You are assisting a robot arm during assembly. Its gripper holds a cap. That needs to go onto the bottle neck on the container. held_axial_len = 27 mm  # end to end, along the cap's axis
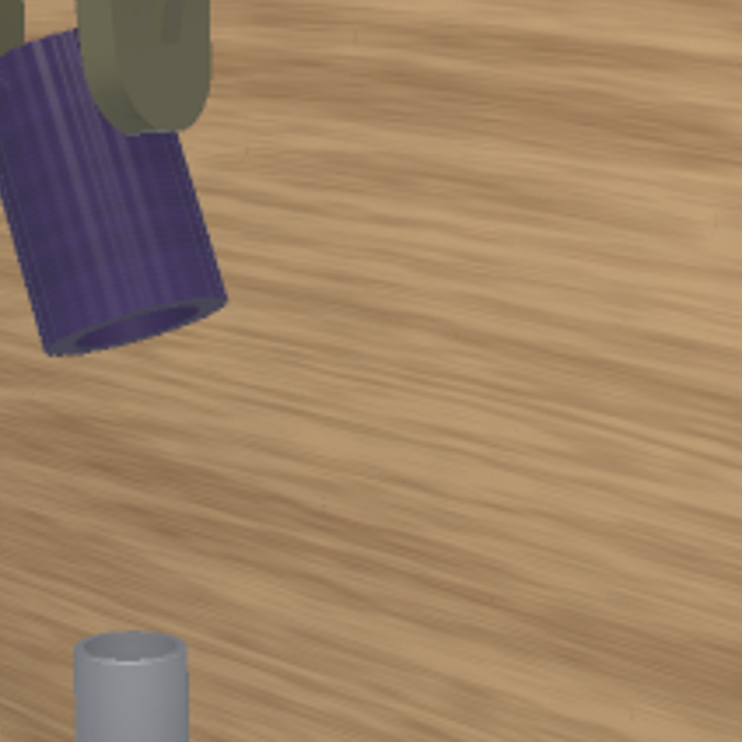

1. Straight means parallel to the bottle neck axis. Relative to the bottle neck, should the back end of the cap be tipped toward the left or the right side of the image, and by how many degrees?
Toward the right side, 15 degrees

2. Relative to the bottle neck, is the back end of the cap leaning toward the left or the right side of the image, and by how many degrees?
Toward the left side, 15 degrees

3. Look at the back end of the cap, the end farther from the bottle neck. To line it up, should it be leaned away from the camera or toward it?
Toward it

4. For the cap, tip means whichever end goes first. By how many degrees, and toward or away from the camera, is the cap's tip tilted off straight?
12 degrees, toward the camera.

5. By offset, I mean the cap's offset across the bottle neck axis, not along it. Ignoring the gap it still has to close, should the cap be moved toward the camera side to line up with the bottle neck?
No
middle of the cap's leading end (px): (136,327)
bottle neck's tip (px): (130,645)
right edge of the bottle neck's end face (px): (187,644)
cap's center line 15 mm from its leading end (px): (93,180)
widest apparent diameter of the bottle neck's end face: 114 px
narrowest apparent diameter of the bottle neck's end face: 31 px
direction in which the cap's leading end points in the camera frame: [0.27, 0.96, 0.02]
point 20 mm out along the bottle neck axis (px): (127,451)
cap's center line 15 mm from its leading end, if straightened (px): (133,169)
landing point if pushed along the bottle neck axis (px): (142,660)
